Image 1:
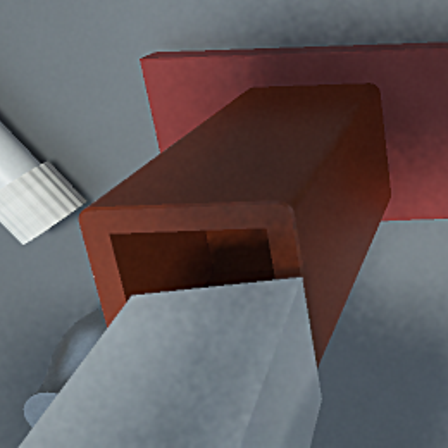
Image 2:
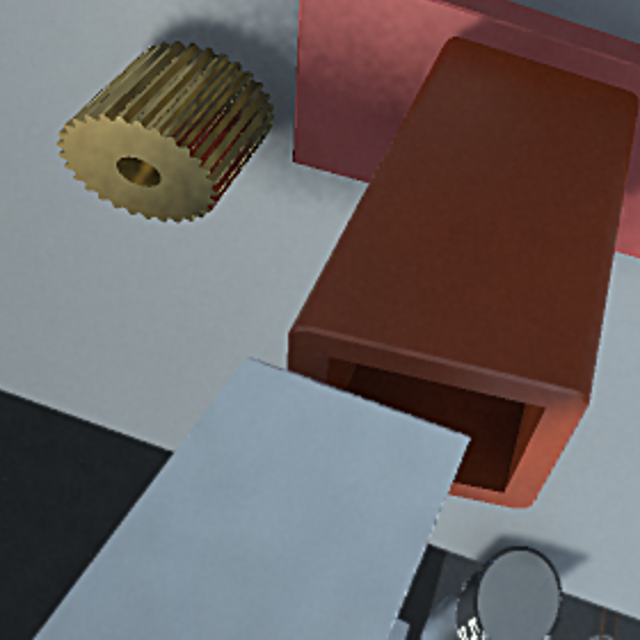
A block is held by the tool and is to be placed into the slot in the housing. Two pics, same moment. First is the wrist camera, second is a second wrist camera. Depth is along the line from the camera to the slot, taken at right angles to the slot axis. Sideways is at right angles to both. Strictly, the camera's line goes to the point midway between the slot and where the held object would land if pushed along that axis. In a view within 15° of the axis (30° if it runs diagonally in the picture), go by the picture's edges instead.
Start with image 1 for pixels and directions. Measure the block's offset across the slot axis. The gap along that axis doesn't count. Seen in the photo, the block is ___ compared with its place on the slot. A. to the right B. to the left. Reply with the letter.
A

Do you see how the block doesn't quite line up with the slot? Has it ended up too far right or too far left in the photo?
It's ended up too far right.

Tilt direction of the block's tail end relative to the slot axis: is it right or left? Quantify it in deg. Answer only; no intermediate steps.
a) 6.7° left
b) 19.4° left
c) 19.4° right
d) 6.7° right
d

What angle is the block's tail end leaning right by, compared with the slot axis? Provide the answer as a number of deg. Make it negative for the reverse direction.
6.7

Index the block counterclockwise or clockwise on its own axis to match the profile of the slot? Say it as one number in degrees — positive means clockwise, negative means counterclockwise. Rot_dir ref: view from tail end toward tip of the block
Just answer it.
-0.6
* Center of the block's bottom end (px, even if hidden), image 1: (233, 347)
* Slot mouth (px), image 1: (202, 297)
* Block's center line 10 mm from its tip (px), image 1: (207, 405)
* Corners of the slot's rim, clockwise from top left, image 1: (109, 233), (266, 227), (288, 356), (141, 362)
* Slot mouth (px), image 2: (425, 432)
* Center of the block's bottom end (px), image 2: (349, 449)
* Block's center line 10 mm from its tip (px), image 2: (298, 542)
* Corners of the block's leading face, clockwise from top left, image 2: (252, 357), (466, 435), (431, 525), (247, 461)
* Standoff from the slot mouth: 5.9 mm
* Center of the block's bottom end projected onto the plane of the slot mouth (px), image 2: (370, 400)
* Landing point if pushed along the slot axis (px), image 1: (250, 320)

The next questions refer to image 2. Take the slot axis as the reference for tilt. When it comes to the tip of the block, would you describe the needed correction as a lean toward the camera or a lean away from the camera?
Toward
